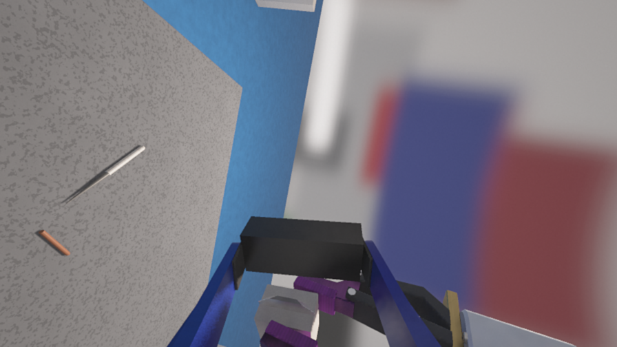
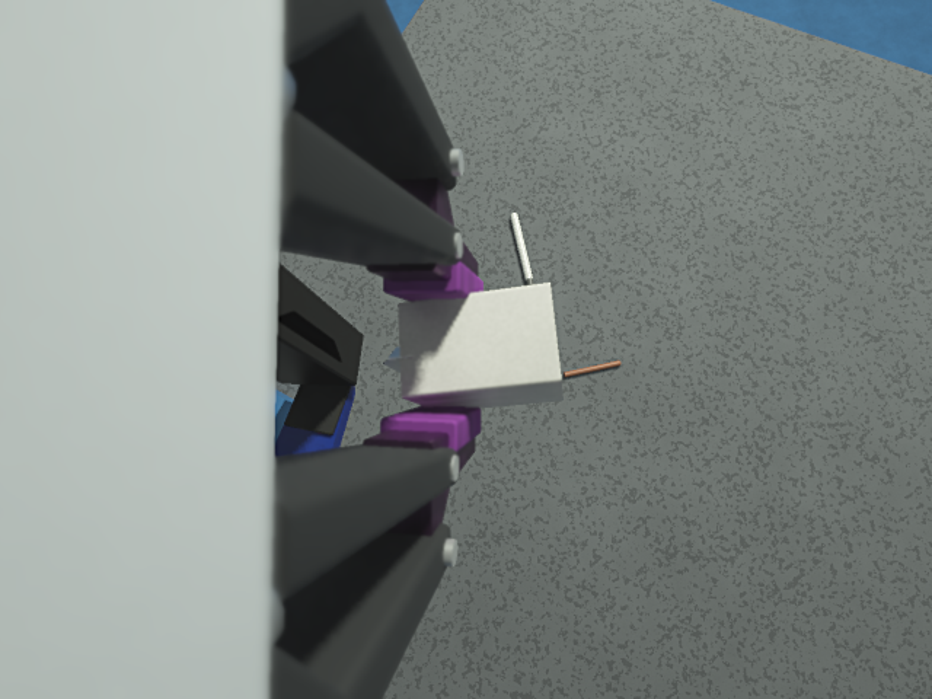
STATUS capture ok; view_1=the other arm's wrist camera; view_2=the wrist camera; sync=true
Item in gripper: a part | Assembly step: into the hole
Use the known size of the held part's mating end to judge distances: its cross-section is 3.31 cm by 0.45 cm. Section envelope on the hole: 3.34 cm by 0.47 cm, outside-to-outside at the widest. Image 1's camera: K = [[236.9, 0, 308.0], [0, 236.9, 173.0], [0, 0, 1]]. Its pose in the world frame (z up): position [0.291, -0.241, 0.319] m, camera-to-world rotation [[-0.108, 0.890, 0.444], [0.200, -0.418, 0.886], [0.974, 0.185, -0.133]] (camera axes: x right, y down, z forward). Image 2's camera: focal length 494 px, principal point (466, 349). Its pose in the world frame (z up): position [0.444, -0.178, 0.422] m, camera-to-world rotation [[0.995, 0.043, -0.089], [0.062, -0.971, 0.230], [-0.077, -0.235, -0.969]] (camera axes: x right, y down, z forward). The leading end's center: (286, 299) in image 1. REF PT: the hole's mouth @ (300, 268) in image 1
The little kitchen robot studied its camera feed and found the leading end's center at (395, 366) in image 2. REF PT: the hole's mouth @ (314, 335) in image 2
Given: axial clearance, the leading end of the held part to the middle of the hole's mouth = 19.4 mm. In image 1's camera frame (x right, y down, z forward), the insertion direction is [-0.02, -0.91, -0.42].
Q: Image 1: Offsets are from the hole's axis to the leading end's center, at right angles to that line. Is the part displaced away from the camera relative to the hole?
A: No
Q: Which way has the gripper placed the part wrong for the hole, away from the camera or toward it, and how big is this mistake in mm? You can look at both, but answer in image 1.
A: Toward the camera, 3.3 mm.
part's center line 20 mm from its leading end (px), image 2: (473, 357)
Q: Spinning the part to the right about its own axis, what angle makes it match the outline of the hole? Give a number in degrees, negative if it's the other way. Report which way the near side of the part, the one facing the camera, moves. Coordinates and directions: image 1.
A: +5
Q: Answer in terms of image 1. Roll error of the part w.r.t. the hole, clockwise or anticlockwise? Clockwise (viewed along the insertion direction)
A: anticlockwise
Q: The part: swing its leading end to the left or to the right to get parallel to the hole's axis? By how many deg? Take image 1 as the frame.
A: right, 2°
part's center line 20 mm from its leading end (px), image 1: (289, 317)
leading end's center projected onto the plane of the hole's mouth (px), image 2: (325, 364)
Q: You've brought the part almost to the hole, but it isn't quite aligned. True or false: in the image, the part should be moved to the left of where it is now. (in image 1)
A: False
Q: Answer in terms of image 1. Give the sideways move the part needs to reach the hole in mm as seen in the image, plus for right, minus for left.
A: +8.9 mm
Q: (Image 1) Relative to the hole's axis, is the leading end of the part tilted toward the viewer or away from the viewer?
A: toward
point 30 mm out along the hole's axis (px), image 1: (301, 304)
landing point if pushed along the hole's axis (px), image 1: (284, 274)
